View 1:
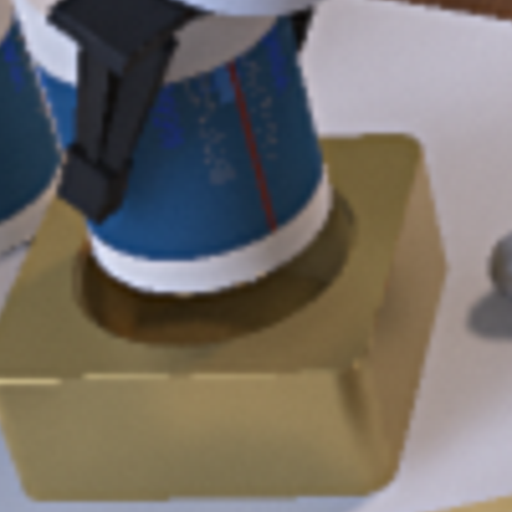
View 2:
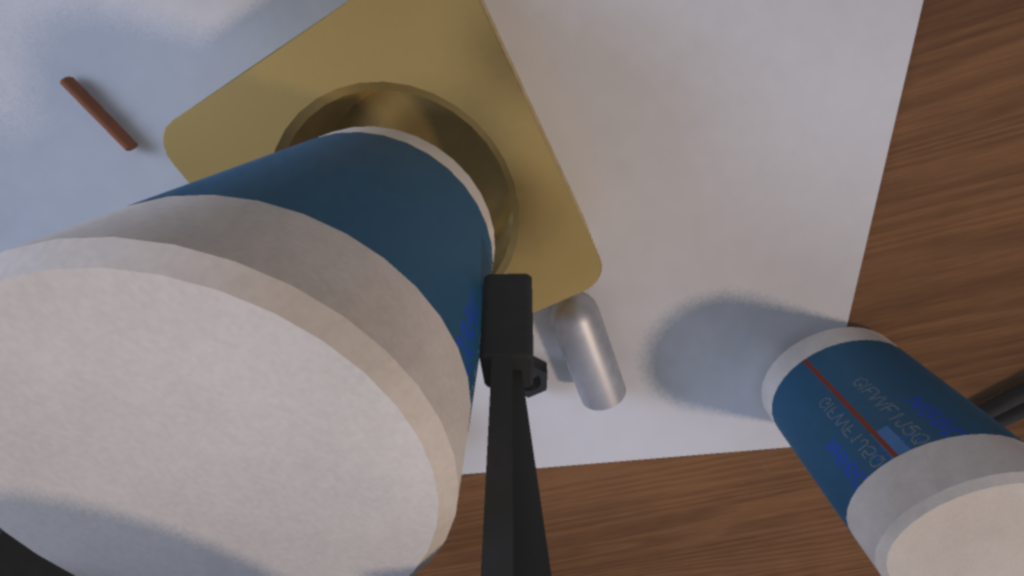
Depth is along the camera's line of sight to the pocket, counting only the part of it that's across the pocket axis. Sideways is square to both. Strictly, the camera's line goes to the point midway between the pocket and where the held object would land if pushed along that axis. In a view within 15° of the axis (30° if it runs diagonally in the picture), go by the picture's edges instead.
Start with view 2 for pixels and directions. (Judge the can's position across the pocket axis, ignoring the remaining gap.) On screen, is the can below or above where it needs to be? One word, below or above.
below
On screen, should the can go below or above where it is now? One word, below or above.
above
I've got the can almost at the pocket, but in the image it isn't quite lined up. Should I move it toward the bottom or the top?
top
